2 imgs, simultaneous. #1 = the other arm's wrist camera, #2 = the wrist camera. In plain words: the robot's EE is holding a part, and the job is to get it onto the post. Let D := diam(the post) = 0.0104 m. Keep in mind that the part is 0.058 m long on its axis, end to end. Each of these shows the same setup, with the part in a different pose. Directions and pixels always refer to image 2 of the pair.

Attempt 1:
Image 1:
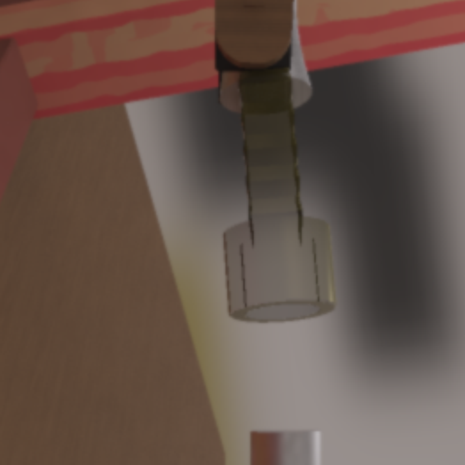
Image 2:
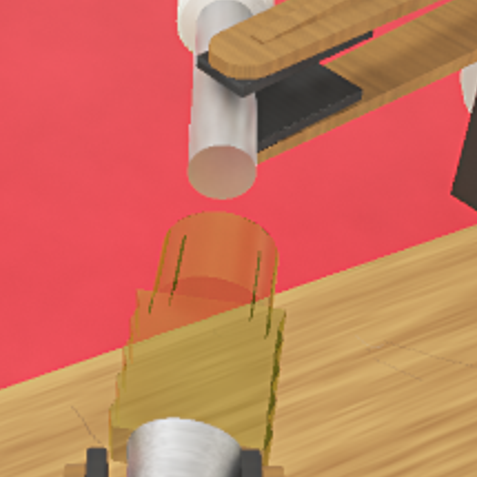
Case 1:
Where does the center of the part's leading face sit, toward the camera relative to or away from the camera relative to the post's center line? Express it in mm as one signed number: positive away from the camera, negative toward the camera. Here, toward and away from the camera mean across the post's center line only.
0

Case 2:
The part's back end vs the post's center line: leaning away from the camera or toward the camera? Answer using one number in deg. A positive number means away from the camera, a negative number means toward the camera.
4
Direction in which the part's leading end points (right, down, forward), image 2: [0.17, -0.70, 0.70]

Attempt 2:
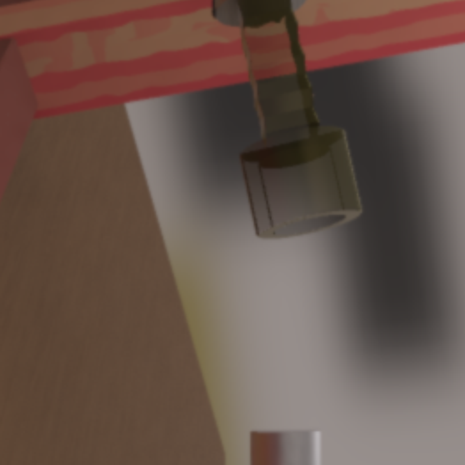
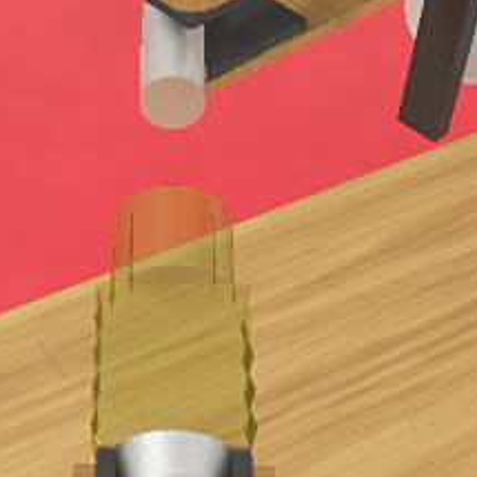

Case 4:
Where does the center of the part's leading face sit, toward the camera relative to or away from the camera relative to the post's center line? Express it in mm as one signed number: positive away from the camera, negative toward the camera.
-4

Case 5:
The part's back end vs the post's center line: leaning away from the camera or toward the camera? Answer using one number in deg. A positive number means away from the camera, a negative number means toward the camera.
12
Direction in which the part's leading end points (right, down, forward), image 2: [0.02, -0.83, 0.56]

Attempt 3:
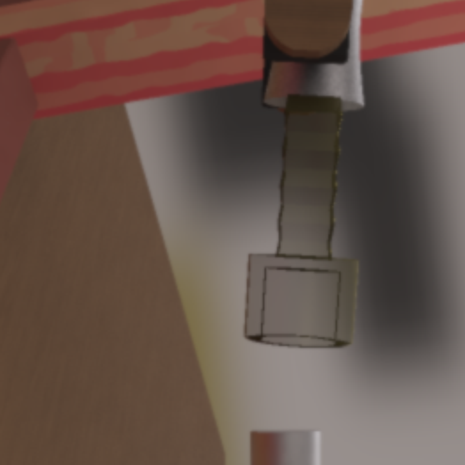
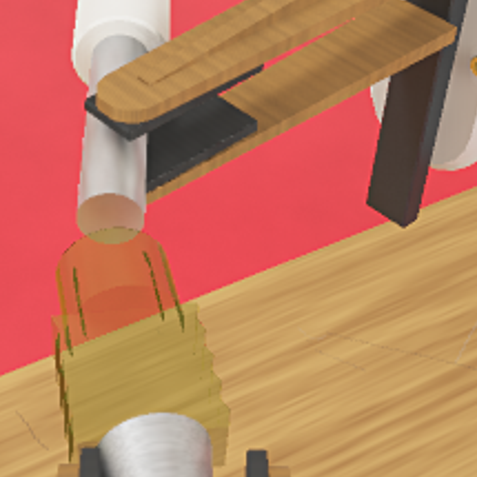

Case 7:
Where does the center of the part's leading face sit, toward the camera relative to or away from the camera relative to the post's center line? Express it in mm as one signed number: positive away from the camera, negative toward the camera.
-2

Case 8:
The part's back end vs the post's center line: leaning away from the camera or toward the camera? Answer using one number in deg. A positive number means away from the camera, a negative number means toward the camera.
-5
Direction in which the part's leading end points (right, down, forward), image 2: [-0.16, -0.62, 0.77]
